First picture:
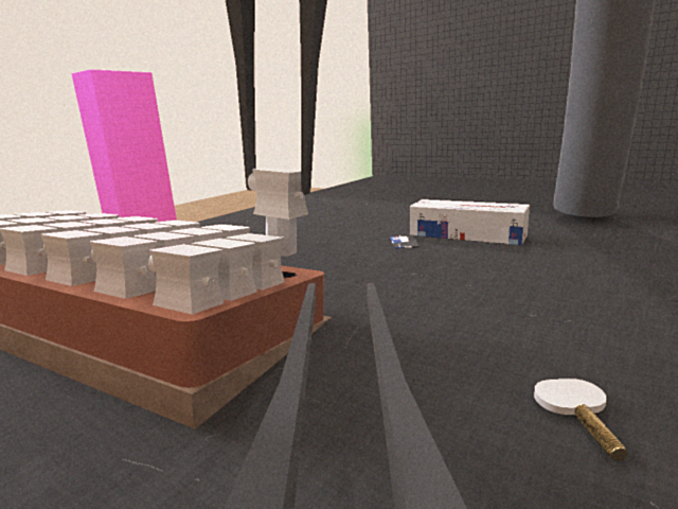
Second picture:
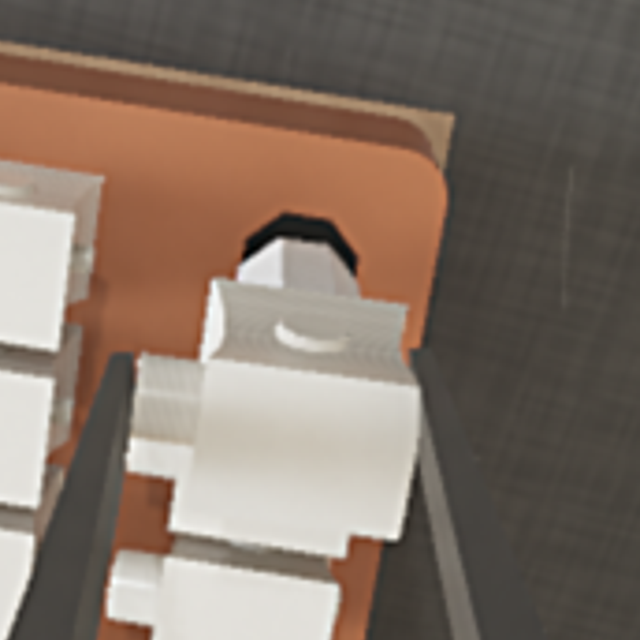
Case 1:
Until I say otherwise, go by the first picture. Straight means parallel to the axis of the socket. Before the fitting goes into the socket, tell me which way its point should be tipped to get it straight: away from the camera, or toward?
Toward
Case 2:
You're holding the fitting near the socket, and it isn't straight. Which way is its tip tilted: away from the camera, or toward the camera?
away
